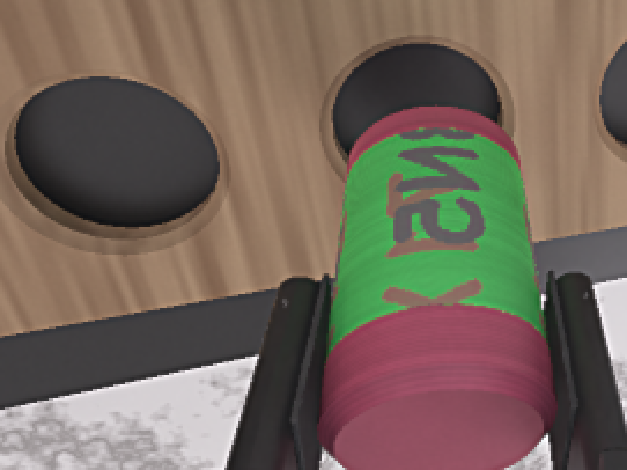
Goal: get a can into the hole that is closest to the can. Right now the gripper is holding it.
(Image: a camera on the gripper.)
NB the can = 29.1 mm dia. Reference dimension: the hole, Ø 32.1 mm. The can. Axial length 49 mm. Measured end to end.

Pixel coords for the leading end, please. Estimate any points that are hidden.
(435, 163)
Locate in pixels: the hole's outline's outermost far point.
(436, 198)
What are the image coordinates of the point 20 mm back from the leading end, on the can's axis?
(437, 254)
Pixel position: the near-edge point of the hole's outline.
(404, 48)
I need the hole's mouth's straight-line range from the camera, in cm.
13.1 cm
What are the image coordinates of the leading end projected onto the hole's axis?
(427, 158)
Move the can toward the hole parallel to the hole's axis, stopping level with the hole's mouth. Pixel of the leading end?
(428, 132)
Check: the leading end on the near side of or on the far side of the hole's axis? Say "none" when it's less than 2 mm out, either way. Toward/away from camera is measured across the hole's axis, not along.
none
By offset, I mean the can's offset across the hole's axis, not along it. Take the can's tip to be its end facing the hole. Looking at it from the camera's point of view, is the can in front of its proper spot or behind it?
behind
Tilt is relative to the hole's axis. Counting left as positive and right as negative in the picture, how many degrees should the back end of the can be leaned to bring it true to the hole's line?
-7°
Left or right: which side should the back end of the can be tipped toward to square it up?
Right
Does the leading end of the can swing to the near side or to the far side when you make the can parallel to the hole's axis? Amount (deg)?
14° to the far side
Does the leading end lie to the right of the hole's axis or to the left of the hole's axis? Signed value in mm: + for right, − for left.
1
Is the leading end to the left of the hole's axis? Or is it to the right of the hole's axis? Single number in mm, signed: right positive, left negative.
1
